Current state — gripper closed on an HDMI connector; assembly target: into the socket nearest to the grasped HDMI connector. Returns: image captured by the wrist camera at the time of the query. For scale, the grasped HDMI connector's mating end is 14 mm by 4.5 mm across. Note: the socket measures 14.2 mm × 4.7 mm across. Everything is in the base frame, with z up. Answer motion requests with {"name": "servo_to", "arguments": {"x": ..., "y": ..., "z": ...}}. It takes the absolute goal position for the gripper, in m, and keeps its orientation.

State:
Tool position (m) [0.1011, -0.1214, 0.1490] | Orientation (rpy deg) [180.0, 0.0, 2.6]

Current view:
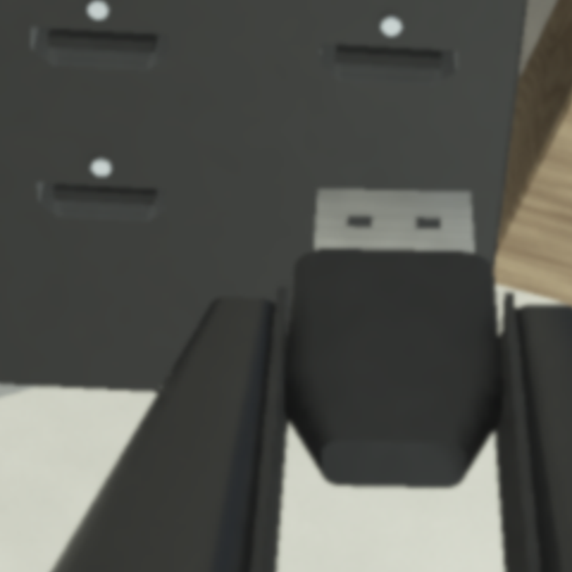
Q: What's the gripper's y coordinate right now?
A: -0.1214 m
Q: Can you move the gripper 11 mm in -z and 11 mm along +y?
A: {"name": "servo_to", "arguments": {"x": 0.1011, "y": -0.1104, "z": 0.1380}}
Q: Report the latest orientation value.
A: [180.0, 0.0, 2.6]
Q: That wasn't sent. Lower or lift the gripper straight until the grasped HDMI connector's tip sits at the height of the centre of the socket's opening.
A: {"name": "servo_to", "arguments": {"x": 0.1011, "y": -0.1214, "z": 0.1286}}
